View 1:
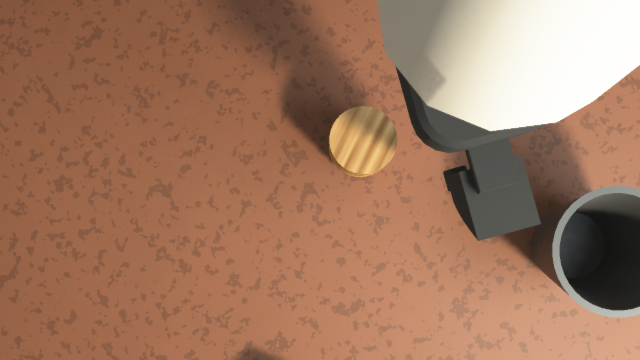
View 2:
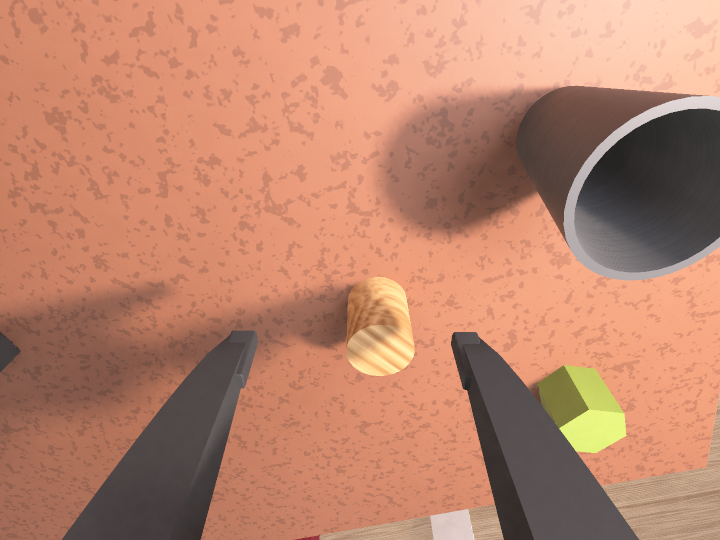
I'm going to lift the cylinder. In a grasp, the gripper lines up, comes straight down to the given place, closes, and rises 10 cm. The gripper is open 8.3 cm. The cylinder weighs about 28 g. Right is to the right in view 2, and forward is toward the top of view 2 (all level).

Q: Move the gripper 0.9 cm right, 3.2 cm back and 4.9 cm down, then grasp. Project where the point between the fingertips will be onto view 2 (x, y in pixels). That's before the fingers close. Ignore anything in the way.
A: [372, 322]

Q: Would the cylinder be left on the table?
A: No
